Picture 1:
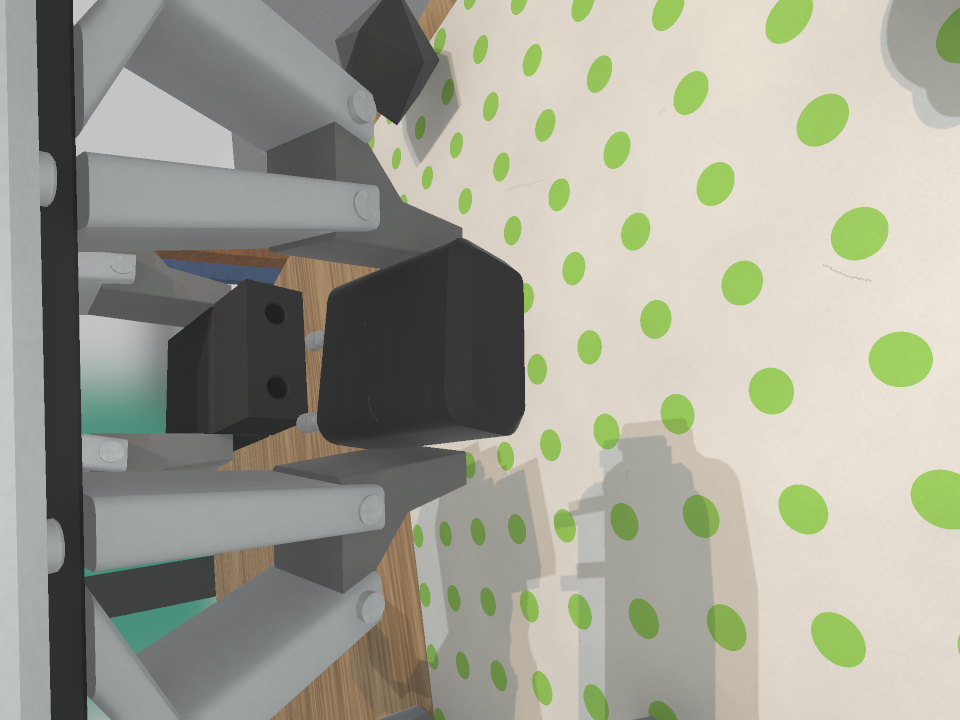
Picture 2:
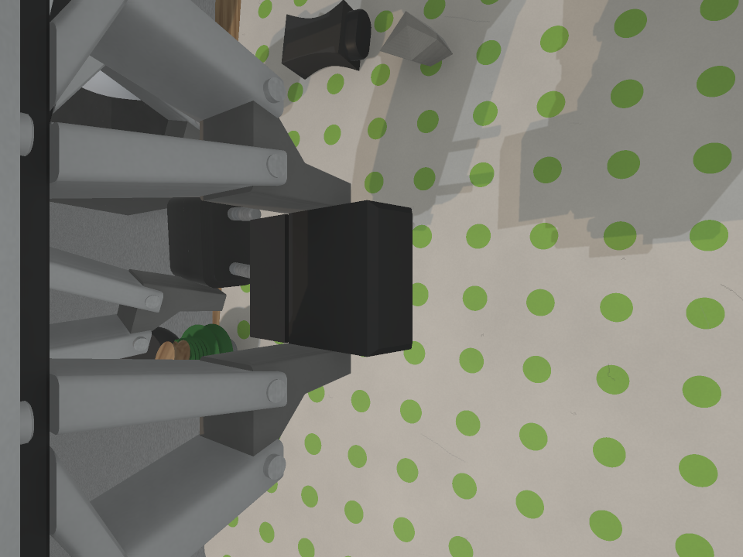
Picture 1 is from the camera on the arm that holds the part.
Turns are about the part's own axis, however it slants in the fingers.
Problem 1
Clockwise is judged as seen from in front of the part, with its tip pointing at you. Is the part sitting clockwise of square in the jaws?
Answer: No
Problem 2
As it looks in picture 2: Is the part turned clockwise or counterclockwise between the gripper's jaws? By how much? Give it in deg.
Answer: Counterclockwise, 14°
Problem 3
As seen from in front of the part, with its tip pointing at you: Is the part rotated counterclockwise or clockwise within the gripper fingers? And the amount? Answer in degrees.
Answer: Counterclockwise, 14°
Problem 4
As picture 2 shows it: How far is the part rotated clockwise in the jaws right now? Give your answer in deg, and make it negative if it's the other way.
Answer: -14
